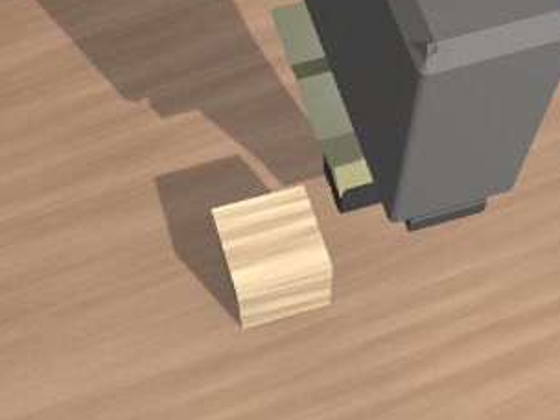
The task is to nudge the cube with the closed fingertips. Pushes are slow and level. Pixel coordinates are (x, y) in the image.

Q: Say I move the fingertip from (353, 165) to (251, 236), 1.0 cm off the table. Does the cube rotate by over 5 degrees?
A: Yes.
